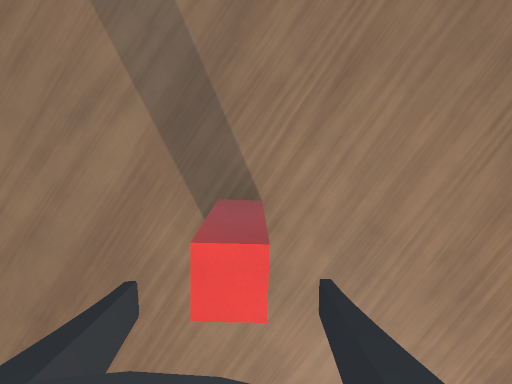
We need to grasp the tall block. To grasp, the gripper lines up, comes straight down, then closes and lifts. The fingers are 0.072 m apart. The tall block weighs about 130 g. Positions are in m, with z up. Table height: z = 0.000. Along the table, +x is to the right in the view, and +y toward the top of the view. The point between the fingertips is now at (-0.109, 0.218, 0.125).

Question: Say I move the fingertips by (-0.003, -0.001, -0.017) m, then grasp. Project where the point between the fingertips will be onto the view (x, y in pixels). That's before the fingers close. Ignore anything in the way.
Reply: (224, 282)

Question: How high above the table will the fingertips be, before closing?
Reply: 0.108 m

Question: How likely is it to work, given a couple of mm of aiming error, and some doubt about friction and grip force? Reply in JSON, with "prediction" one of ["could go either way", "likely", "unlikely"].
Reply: {"prediction": "likely"}
